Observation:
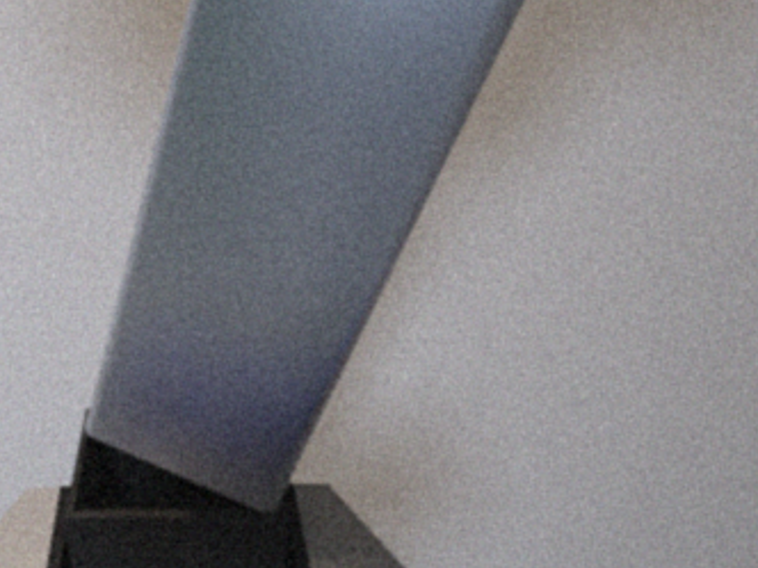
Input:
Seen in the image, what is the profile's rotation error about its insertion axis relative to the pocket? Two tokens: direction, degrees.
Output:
clockwise 18.9
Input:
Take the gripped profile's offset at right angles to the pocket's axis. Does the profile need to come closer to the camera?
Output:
No.
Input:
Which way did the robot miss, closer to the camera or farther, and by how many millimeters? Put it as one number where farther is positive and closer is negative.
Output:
-2.0 mm
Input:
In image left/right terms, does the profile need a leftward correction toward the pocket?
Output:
Yes
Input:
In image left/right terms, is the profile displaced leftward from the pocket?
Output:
No
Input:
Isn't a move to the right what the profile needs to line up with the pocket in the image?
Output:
No
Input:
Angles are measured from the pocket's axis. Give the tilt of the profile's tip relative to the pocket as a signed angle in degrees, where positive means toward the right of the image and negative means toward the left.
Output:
-17.2°
